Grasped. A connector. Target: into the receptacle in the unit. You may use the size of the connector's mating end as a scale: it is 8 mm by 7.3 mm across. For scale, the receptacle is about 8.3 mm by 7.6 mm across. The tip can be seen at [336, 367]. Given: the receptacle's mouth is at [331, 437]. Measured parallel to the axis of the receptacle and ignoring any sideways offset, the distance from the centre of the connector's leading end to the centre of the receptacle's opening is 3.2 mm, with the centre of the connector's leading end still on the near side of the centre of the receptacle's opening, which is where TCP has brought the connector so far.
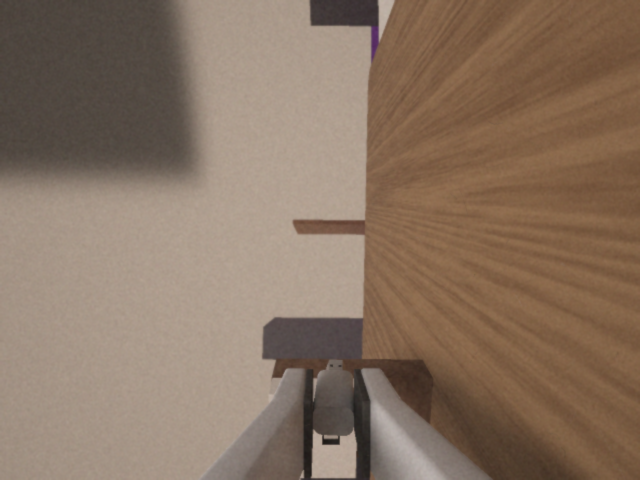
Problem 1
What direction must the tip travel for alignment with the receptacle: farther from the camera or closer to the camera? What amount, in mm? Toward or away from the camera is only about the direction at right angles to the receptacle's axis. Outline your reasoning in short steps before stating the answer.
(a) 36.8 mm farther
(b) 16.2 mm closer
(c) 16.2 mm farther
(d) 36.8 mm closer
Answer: Tip at [336, 367], receptacle at [331, 437]
Gap along the axis ≈ 3.2 mm
Pushed straight in, it lands at [335, 363]
Its miss has a component of 73.7 px closer to the camera
Scale that way ≈ 2.0 px/mm
Offset = 73.7 / 2.0 = 36.8 mm
Final answer: a
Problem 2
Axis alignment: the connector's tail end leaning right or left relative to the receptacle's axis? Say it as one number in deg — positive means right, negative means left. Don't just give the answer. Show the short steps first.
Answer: Tip at [336, 367]
30 mm back along its center line: [333, 409]
If it were straight, that would be at [340, 412]
The difference has a component of 5.9 px left
At about 2.86 px/mm, that's 5.9 / 2.86 = 2.1 mm
Its tail end leans asin(2.1 / 30) = 4° that way, so its tip points right
Final answer: -4
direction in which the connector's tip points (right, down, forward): [0.07, -0.13, 0.99]
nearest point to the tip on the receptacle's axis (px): [331, 442]
